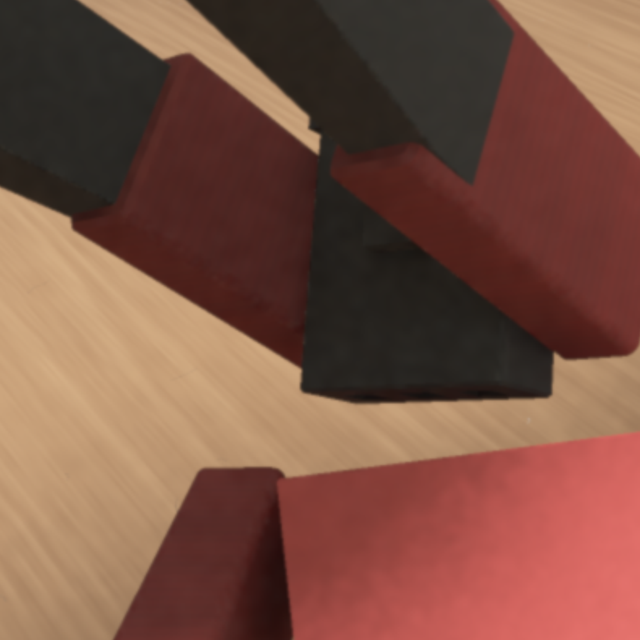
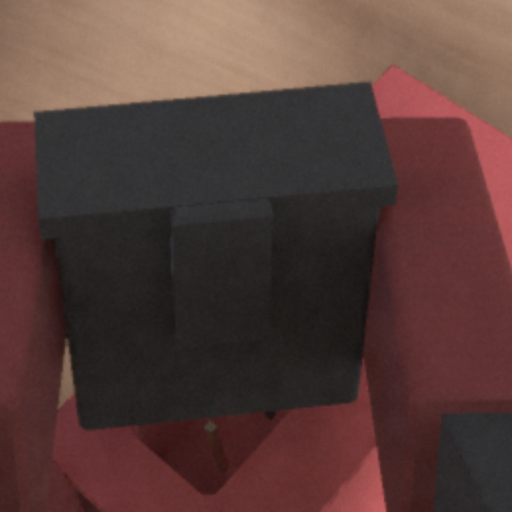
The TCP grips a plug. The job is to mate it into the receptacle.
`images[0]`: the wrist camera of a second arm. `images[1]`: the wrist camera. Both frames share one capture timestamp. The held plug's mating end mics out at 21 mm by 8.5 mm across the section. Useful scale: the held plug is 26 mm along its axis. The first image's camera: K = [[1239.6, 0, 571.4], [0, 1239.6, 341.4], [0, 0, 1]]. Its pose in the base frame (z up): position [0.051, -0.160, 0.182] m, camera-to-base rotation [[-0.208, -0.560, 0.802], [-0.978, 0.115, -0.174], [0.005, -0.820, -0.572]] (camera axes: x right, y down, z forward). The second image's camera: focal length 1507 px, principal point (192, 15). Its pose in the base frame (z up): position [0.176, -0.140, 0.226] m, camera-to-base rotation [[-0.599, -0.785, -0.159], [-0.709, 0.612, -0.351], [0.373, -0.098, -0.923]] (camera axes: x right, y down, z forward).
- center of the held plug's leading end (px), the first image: (423, 395)
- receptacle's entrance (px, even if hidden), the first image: (481, 458)
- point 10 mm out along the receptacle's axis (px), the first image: (466, 343)
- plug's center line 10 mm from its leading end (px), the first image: (430, 280)
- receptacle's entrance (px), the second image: (258, 364)
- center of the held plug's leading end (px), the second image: (213, 369)
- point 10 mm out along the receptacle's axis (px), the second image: (245, 307)
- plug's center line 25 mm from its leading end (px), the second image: (211, 155)
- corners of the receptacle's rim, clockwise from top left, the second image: (302, 240), (386, 301), (209, 501), (126, 428)
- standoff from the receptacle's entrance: 6.0 mm
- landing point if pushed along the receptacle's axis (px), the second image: (223, 401)
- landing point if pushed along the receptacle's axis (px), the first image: (432, 465)

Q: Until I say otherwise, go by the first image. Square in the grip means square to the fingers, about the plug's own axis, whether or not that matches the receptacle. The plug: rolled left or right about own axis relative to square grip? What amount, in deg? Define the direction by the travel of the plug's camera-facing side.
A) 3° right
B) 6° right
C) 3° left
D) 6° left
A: B

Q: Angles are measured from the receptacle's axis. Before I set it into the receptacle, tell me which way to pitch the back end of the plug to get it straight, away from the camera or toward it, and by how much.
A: Toward the camera by 2°

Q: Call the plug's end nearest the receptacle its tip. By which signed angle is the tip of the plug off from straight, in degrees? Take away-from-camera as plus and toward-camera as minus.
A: -2°

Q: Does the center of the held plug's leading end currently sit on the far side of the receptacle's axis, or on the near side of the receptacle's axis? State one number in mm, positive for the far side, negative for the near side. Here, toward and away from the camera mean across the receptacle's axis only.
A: -0.4

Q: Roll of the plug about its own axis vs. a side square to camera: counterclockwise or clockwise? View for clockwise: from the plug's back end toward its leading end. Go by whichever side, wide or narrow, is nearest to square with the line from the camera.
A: clockwise

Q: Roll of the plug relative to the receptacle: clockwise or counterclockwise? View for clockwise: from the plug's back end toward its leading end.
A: clockwise

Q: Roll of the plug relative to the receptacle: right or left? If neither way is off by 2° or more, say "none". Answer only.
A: left

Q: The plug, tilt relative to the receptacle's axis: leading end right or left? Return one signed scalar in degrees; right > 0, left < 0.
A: -10

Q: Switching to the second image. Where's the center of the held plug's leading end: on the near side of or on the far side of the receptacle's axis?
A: near side

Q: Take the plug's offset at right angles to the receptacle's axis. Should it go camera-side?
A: No.
